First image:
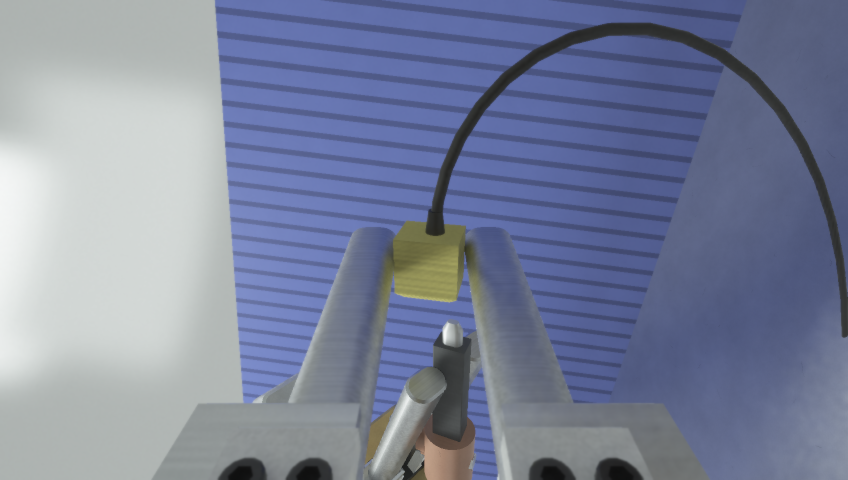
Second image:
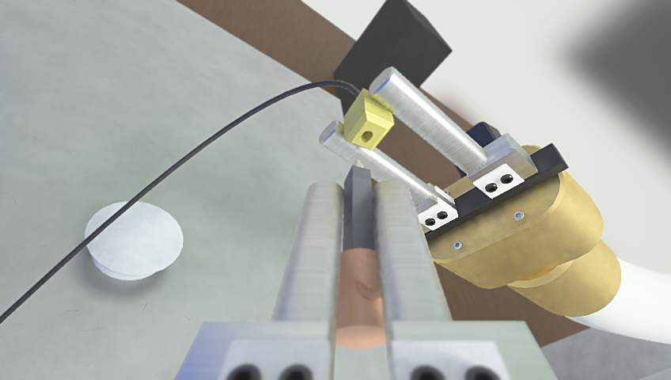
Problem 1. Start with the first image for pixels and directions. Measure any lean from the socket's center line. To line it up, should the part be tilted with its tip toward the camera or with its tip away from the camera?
Tilt it 2° with its tip away from the camera.
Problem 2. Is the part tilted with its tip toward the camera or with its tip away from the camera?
It's tilted 2° with its tip toward the camera.
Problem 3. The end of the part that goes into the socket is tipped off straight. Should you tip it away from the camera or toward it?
away
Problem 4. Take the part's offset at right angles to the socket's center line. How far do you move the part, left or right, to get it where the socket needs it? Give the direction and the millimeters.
5.6 mm left
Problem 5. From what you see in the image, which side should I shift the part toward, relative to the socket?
The left
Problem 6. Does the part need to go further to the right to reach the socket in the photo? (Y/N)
N
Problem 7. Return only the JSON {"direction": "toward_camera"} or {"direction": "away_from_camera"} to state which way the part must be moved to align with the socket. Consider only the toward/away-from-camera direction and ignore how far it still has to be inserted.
{"direction": "toward_camera"}
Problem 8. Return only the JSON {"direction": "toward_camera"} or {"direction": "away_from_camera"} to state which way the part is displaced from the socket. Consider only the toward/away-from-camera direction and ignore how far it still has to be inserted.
{"direction": "away_from_camera"}
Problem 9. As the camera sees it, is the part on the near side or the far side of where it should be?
the far side
